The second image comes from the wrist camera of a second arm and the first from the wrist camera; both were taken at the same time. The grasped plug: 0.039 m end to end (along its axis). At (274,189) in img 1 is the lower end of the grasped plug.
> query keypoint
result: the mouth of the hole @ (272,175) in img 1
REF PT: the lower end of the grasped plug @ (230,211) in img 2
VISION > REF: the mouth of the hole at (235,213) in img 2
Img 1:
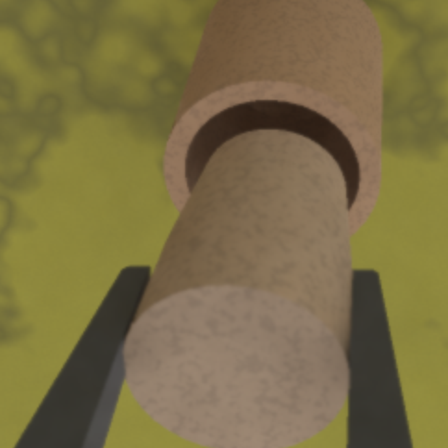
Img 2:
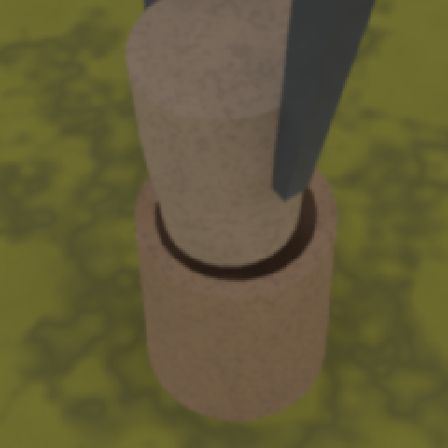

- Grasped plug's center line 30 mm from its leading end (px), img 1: (246,321)
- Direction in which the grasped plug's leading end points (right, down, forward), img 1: [0.05, -0.49, 0.87]
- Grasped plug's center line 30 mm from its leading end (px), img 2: (224,91)
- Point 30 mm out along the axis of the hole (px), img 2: (235,97)
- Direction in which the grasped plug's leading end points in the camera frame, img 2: [0.08, 0.62, 0.78]
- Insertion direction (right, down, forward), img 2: [0.05, 0.60, 0.80]
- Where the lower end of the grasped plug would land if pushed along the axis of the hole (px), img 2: (230,219)
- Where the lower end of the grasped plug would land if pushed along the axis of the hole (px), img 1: (275,182)

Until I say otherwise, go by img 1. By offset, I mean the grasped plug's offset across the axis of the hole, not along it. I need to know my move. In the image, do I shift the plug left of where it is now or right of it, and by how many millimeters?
Left of it, 0.7 mm

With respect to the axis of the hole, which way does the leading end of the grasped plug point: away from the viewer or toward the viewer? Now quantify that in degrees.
Toward, 1 degree

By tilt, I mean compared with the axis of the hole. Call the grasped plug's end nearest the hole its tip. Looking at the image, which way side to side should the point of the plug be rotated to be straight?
Left

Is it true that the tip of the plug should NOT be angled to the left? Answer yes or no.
no

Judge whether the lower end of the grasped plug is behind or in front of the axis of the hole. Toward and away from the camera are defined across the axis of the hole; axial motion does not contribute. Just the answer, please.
Behind

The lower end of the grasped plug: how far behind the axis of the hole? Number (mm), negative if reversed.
1.3
